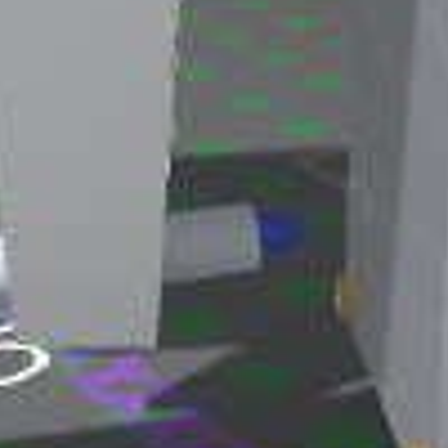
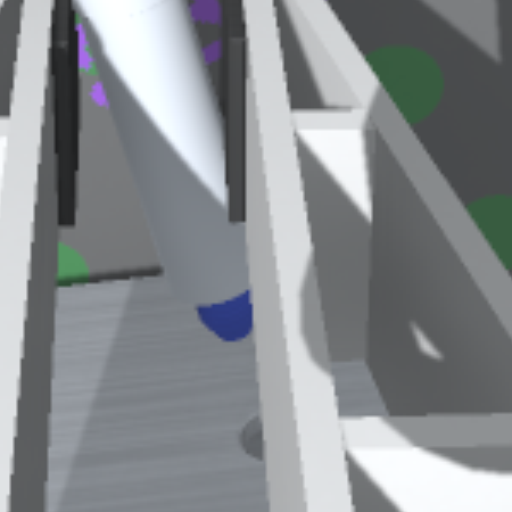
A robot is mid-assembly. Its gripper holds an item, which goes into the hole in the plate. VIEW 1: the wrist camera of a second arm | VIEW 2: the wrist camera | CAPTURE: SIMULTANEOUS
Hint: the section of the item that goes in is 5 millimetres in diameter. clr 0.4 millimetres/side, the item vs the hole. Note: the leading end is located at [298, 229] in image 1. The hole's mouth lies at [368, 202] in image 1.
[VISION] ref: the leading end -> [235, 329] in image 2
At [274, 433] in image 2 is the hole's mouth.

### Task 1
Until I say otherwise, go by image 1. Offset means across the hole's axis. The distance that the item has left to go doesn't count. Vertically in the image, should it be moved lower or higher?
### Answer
Higher
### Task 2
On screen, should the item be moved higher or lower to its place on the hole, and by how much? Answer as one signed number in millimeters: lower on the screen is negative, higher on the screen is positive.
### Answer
+2.9 mm
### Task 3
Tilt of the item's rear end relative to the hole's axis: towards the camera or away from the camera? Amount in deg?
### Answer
Towards, 7 degrees
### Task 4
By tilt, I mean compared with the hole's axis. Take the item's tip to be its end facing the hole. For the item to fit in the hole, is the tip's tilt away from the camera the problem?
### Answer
Yes
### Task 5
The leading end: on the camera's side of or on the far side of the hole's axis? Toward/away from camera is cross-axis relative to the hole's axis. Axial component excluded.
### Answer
Camera's side
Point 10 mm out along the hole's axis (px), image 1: [288, 206]
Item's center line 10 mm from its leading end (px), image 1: [219, 241]
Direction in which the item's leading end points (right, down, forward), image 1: [0.96, -0.14, 0.24]
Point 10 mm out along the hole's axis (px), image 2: [261, 336]
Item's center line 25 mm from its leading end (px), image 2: [153, 73]
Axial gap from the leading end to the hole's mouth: 0.91 cm
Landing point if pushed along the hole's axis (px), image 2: [247, 416]
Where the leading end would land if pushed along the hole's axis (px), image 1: [370, 225]
